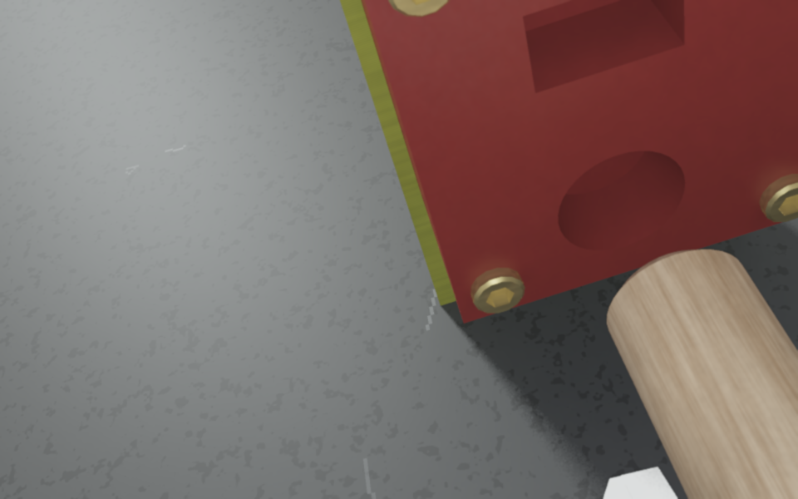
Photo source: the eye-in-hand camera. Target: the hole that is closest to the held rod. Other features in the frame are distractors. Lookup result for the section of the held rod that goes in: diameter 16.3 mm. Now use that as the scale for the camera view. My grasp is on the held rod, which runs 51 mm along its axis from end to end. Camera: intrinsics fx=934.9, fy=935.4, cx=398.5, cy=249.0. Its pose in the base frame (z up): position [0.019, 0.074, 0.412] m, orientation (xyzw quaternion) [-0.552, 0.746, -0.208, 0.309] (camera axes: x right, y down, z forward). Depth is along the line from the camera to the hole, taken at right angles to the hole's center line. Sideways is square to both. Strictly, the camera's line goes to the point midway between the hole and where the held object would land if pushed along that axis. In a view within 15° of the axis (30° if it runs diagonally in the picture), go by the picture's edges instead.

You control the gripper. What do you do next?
It's lined up and straight, so push it straight in.
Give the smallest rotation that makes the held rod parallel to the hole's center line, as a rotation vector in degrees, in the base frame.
[0, 0, 0]
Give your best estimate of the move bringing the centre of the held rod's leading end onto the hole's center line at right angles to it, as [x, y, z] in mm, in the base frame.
[0.0, 0.0, -0.1]
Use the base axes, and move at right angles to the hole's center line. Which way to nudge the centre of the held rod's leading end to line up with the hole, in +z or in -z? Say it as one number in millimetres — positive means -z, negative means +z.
0.1
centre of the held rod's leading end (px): (669, 290)
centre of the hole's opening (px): (621, 203)
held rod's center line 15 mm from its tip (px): (728, 395)
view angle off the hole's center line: 49°
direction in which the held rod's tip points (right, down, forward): [-0.20, -0.69, 0.69]
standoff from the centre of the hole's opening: 15.1 mm
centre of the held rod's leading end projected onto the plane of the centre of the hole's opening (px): (621, 202)
